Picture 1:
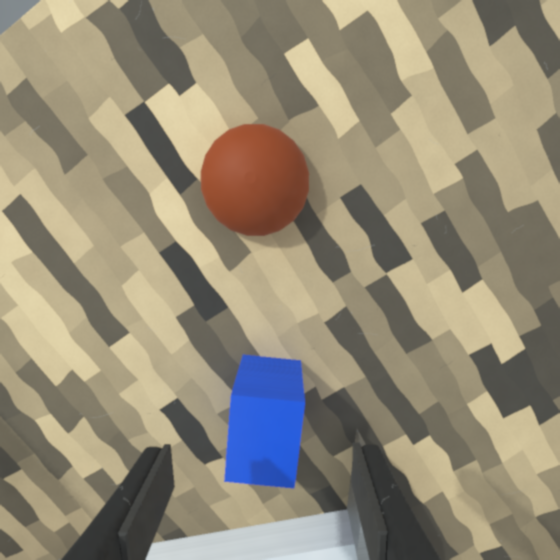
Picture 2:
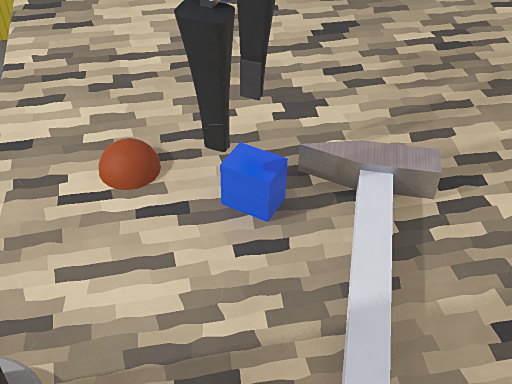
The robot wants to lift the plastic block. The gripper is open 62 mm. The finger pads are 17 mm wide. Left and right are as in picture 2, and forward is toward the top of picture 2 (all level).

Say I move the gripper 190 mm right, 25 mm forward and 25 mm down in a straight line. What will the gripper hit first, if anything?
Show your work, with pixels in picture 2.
Path of the gripper's tip: (235, 120) to (464, 129)
Height above the table: 79 mm to 54 mm
Nothing is in the way.
Answer: Nothing
